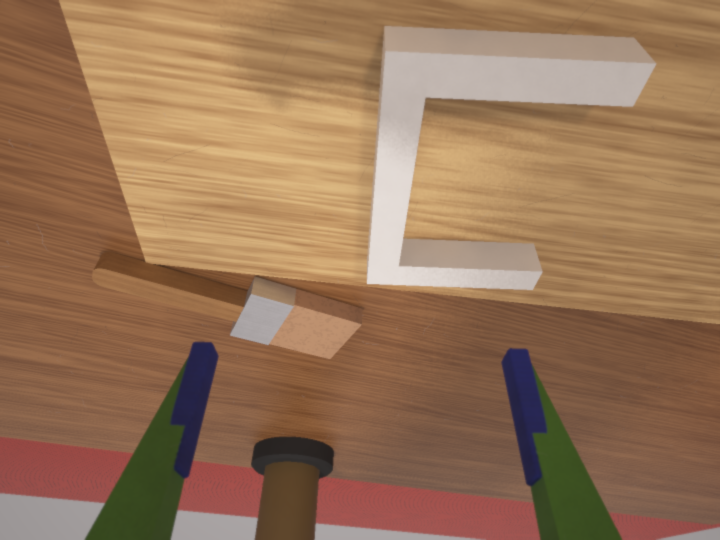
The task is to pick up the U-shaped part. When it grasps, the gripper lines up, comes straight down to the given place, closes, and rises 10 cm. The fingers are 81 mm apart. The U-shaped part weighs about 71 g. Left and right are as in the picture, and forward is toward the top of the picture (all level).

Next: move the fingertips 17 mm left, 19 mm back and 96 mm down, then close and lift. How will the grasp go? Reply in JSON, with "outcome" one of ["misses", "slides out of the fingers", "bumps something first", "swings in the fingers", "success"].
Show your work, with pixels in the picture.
Open fingertips: (237, 184) and (416, 187)
Their height above the table: 7 mm
Way in: clear.
The fingers overlap it by 12 mm from their tips.
Width at the pads: 15 mm
Once gripped, the pads press on it head-on.
Weight: about 71 g
Center of mass: (445, 184), 23 mm horizontally from the middle of where it's gripped
The pads can hold that.
Answer: {"outcome": "success"}
